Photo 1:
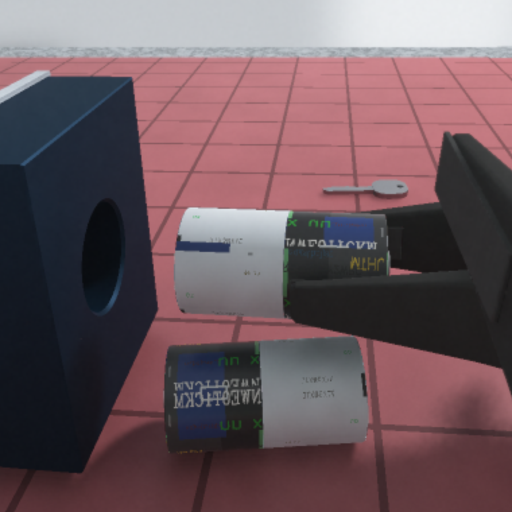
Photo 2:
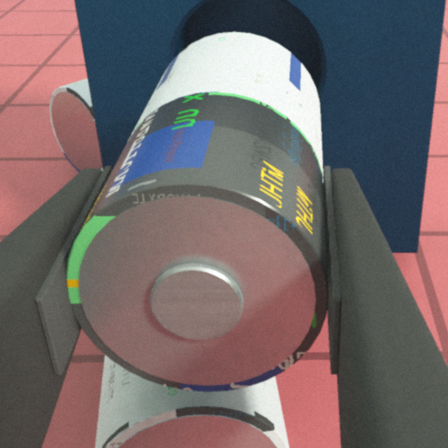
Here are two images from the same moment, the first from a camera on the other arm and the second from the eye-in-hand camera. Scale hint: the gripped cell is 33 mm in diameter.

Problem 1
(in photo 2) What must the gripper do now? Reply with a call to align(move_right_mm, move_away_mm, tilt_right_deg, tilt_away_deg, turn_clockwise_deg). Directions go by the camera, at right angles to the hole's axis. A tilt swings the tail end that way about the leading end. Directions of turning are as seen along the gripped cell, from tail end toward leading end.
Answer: align(0.1, 0.1, 0, 0, 0)
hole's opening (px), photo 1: (105, 256)
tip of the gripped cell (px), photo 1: (187, 259)
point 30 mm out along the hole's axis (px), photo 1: (197, 260)
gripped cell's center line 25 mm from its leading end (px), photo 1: (266, 263)
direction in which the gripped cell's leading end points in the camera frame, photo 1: [-0.99, -0.03, 0.12]
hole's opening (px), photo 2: (247, 70)
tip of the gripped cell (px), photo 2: (238, 113)
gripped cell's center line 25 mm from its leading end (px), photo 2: (226, 169)
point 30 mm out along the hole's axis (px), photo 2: (237, 120)
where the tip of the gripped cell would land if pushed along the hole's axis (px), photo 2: (247, 70)
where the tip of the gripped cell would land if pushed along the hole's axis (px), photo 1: (105, 256)
